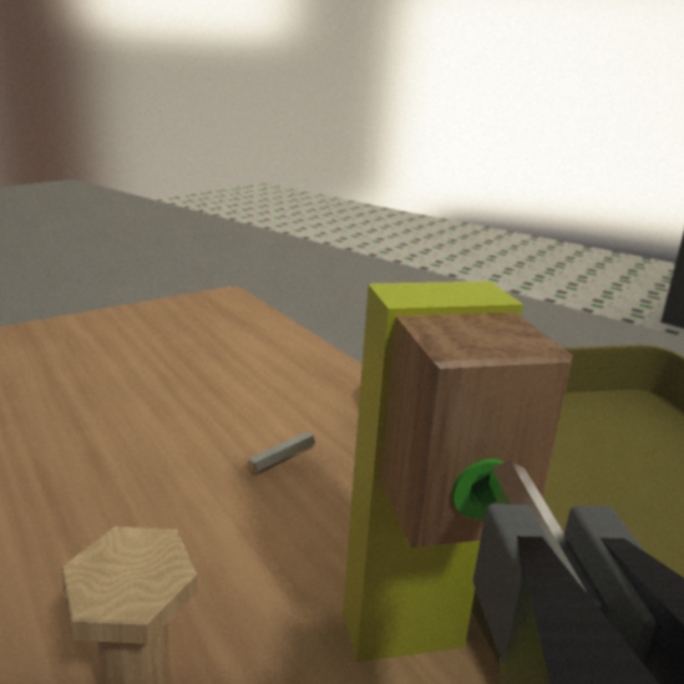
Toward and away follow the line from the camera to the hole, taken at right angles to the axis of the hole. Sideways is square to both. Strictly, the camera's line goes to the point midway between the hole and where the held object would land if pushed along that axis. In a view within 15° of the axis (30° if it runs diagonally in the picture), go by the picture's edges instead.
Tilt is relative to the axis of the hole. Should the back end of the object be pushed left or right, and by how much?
Right, 7°

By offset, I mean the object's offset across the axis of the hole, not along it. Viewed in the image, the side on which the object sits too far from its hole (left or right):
Right

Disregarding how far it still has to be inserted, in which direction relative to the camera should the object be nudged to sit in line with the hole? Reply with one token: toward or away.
away

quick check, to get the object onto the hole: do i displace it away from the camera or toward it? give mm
away from the camera, 4.0 mm

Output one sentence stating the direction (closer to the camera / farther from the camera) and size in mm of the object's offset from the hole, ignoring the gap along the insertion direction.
The object is 4.0 mm closer to the camera.

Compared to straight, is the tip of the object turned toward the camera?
No

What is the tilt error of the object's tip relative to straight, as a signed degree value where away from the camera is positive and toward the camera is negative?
+5°

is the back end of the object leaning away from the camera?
no
